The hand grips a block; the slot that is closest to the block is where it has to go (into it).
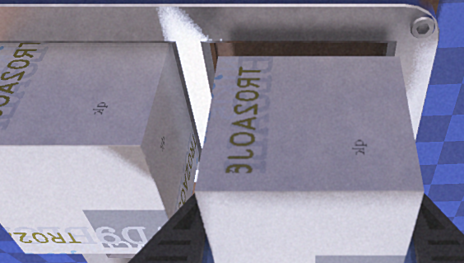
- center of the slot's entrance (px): (299, 114)
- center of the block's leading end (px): (309, 122)
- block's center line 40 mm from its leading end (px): (309, 237)
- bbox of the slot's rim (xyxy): [208, 47, 388, 166]
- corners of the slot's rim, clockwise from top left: (208, 47), (388, 47), (371, 166), (230, 166)
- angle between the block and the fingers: 0°
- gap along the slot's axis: 6.6 mm
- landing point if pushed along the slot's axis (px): (309, 106)
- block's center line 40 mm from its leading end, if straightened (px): (308, 237)

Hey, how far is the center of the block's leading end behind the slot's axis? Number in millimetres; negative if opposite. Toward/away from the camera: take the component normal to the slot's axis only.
-3.0

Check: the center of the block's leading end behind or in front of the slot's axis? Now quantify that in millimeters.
in front, 3.0 mm
